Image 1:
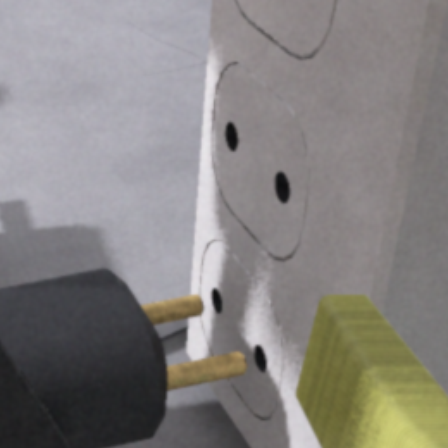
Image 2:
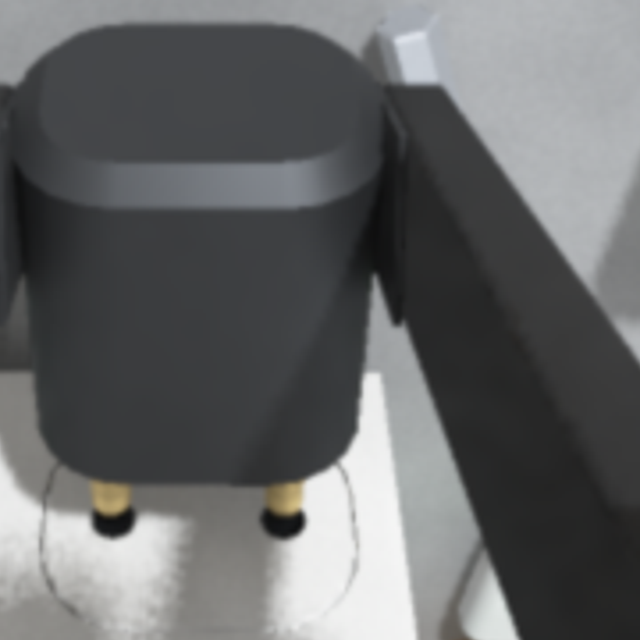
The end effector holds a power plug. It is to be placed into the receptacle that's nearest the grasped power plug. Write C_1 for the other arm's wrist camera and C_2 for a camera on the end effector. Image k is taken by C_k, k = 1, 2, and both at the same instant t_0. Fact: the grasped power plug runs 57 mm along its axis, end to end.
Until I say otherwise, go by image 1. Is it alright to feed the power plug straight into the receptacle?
Yes. It's lined up and straight, so slide it straight in.
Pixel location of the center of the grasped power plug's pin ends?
[220, 332]
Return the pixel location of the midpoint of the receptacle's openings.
[237, 328]
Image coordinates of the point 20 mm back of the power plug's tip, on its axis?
[119, 353]
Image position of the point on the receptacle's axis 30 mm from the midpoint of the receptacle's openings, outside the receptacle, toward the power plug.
[85, 360]
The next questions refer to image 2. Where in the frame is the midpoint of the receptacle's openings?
[198, 519]
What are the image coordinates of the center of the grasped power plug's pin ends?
[197, 500]
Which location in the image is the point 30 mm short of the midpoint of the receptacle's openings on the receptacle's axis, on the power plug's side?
[198, 331]
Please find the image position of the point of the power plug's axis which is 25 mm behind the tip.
[198, 342]
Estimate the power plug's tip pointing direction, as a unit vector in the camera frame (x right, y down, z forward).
[0.01, 0.81, 0.59]
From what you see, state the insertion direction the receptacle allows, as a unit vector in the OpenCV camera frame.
[0.01, 0.81, 0.59]
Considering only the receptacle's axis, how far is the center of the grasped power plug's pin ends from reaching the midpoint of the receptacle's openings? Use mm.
3.4 mm
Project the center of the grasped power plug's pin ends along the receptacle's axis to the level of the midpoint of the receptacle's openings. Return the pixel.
[197, 519]
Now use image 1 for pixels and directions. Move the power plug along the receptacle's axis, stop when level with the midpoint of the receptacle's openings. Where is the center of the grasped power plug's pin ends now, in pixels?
[237, 328]
